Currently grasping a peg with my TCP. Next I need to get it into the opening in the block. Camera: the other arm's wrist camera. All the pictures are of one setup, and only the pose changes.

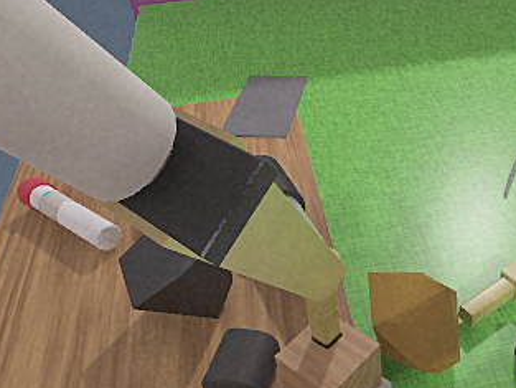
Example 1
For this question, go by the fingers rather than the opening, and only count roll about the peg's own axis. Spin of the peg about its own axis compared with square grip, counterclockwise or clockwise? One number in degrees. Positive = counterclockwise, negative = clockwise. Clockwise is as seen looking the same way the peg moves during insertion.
0
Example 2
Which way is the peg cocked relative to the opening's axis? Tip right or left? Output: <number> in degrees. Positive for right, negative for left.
0
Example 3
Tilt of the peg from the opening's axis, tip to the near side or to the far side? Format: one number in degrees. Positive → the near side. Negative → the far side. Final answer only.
0

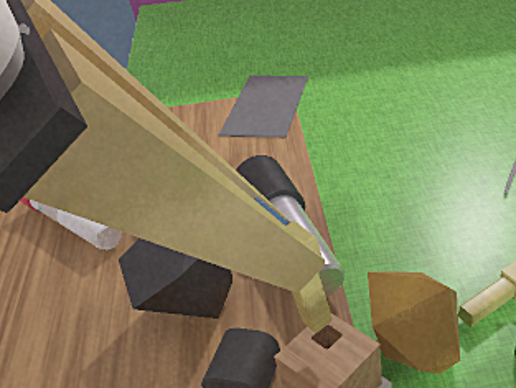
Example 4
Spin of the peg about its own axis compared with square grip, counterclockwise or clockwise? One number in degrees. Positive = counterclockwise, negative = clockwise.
8
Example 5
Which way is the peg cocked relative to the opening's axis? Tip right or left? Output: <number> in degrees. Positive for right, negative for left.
6

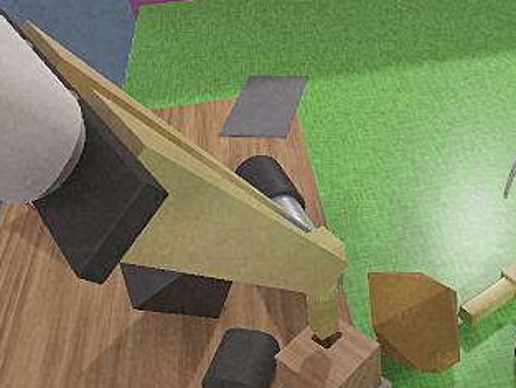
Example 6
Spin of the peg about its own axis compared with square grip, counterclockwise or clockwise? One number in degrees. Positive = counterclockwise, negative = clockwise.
-1
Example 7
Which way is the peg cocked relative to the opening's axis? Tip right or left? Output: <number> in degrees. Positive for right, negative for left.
-4
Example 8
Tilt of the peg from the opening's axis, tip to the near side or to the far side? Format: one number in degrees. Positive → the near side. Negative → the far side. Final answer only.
3

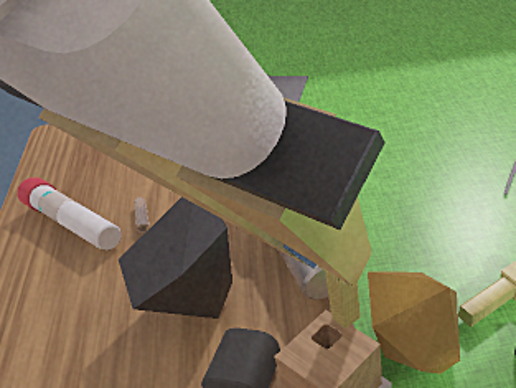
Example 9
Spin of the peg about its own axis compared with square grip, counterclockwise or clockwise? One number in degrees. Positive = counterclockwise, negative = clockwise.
-14
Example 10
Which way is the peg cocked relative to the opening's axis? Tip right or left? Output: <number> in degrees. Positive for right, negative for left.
0
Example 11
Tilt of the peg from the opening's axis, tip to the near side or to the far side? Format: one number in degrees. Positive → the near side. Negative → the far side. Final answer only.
0

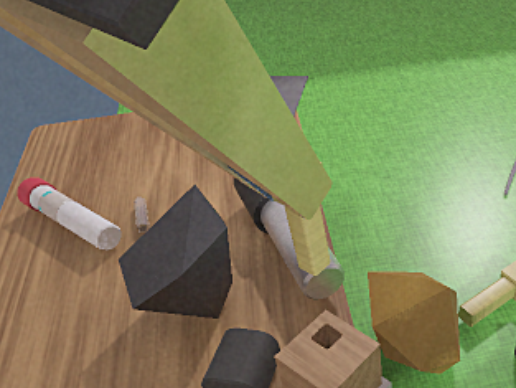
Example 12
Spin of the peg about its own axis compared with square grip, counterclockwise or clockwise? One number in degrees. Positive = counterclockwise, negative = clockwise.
0
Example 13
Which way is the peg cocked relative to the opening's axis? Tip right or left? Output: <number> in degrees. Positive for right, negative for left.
2
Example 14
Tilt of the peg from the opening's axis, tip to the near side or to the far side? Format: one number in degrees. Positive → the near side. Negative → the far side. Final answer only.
2

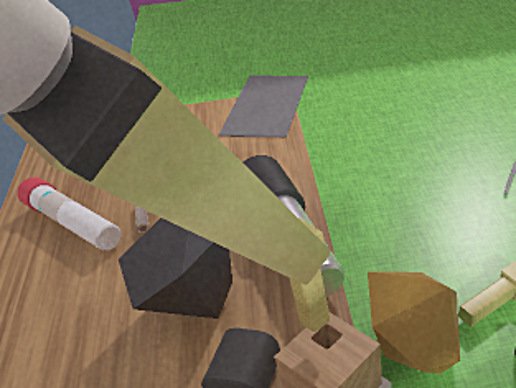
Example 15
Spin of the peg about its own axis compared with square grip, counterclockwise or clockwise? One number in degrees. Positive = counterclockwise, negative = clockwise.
0
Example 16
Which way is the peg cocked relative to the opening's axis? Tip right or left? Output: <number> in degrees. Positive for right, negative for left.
2
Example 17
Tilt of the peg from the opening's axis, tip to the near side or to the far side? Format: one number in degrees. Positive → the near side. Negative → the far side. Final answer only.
3

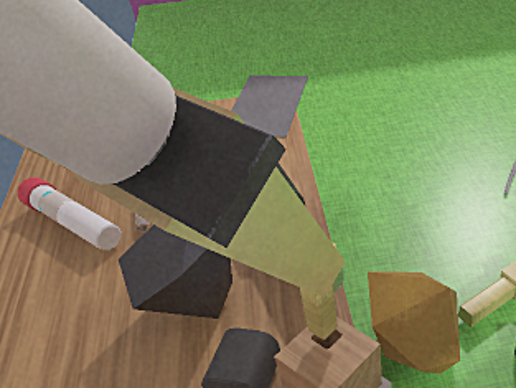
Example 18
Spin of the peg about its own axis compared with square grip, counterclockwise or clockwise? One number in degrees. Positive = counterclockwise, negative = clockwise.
0
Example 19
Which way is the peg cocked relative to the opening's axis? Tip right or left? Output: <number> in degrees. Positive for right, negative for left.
0
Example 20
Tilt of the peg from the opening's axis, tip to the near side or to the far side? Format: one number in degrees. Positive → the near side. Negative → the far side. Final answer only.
0

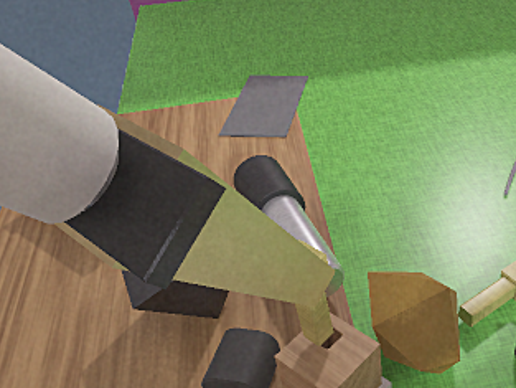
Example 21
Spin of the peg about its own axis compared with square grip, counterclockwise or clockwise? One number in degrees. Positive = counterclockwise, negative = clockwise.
0
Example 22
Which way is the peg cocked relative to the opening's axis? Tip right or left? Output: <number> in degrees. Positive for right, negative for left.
2
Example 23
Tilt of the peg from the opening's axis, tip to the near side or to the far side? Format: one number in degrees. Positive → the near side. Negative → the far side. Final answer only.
-1
